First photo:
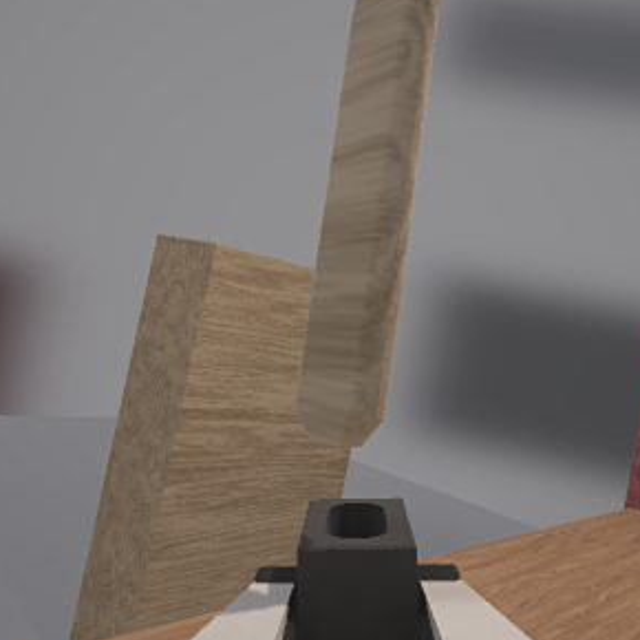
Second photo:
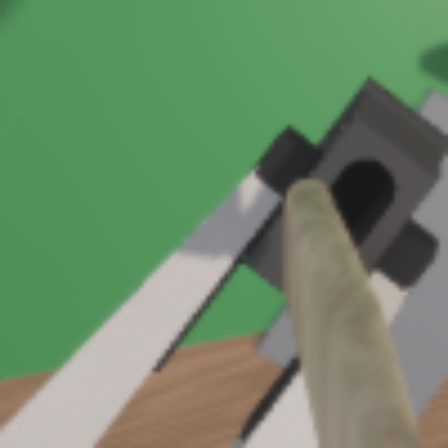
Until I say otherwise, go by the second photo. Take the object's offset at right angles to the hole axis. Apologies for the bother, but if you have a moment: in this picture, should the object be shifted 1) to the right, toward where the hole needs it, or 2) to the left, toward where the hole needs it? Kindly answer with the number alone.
1
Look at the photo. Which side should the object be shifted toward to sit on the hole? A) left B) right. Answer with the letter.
B
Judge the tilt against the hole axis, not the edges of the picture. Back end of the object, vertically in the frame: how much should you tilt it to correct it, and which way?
2°, up
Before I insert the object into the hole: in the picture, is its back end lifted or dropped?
Dropped
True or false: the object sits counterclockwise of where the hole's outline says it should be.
True.
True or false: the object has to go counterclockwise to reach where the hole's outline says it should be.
False.
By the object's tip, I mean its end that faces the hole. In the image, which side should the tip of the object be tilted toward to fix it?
Right
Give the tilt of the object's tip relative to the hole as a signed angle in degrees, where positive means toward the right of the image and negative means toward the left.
-9°
